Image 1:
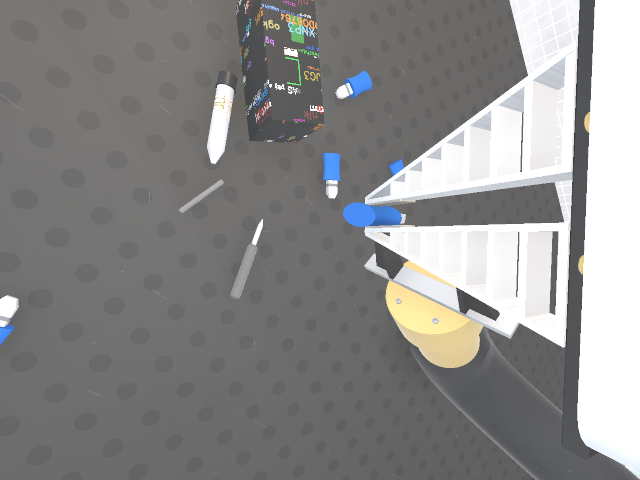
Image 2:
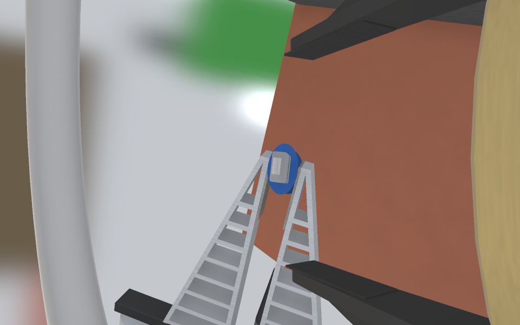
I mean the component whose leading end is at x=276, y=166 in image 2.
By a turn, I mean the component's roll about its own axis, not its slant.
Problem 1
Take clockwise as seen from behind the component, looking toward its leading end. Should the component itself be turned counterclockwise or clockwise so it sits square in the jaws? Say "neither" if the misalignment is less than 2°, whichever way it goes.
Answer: counterclockwise
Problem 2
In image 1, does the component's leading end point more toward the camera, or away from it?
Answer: away
